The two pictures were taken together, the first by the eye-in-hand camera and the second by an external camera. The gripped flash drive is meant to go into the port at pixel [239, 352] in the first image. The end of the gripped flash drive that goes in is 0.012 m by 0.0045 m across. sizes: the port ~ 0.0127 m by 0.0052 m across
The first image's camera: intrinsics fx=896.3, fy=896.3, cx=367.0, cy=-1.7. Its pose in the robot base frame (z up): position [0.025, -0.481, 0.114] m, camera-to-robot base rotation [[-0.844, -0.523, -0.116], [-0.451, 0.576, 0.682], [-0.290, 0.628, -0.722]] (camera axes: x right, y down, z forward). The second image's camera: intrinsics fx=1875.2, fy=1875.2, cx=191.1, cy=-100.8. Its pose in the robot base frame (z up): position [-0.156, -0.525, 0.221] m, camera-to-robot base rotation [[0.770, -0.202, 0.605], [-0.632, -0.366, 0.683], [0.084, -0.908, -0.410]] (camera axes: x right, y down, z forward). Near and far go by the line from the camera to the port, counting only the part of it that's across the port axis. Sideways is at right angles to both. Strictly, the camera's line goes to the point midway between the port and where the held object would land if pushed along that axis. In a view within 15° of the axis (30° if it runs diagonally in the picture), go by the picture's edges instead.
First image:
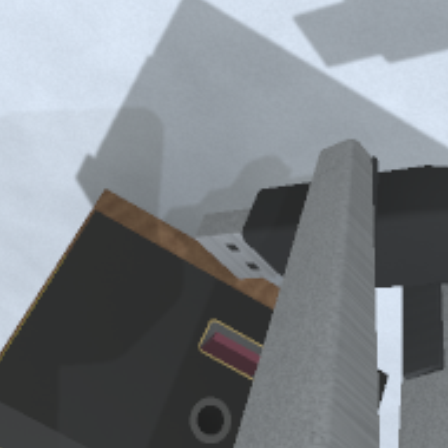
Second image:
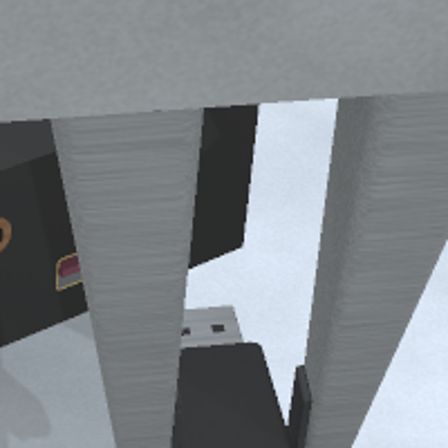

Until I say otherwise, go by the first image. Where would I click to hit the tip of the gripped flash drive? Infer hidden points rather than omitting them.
(221, 246)

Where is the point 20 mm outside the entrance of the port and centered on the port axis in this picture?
(287, 311)

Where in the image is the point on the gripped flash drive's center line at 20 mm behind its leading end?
(320, 237)

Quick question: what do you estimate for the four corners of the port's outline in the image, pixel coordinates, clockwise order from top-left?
(212, 319), (278, 356), (267, 386), (199, 348)

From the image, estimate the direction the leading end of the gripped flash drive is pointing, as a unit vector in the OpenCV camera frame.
[-0.81, 0.22, 0.54]

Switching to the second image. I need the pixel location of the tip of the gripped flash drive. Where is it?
(194, 319)

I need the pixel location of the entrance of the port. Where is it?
(91, 261)

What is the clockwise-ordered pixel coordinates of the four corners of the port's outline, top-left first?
(59, 261), (125, 235), (123, 262), (57, 289)

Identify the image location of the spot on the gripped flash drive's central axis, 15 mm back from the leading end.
(210, 381)

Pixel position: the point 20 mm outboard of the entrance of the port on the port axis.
(173, 330)

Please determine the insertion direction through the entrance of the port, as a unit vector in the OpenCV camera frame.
[-0.63, -0.37, 0.68]

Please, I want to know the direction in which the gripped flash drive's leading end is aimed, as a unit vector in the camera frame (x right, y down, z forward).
[-0.16, -0.40, 0.90]

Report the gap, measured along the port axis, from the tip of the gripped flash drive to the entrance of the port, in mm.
12 mm

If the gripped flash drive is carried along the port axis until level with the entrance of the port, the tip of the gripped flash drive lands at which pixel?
(148, 281)

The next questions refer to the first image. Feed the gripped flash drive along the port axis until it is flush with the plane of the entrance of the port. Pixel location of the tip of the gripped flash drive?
(198, 273)

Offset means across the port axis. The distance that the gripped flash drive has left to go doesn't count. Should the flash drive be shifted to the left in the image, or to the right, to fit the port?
It should be shifted to the right.

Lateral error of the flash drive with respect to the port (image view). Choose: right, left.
Left

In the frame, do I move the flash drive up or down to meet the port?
down

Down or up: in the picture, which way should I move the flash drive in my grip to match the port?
down

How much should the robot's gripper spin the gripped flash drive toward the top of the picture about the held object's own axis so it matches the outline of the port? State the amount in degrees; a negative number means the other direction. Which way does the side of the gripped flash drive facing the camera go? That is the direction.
4

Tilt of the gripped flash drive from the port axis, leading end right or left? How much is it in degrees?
Left, 28 degrees

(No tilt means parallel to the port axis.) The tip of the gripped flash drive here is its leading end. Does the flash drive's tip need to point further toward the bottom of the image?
Yes

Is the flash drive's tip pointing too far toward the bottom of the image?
No
